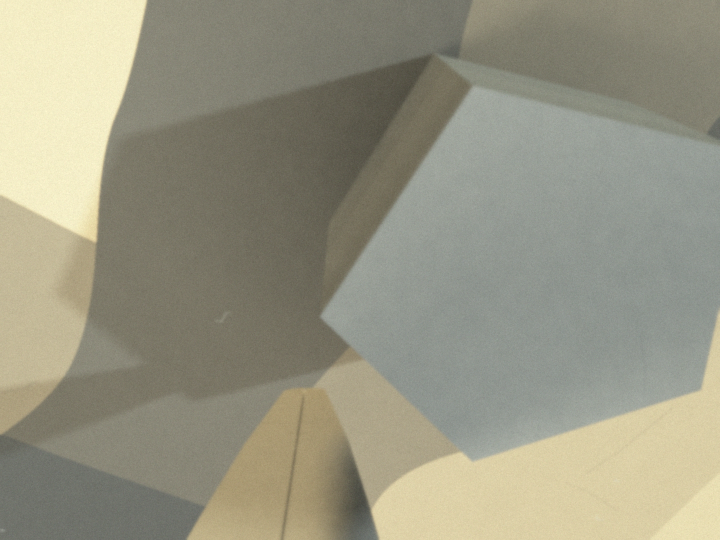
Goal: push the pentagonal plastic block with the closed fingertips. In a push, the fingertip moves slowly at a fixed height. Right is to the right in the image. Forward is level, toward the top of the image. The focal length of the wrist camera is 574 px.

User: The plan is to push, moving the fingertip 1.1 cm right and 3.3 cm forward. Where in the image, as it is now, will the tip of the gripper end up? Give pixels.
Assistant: (372, 225)

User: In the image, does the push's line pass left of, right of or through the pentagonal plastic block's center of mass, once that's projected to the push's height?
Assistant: Left of it

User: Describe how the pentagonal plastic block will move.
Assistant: It slides, and turns clockwise by about 30° (seen from above).

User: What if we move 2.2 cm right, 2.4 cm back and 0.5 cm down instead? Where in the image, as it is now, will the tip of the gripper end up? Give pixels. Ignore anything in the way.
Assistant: (419, 476)

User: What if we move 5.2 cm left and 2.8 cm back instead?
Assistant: (50, 513)
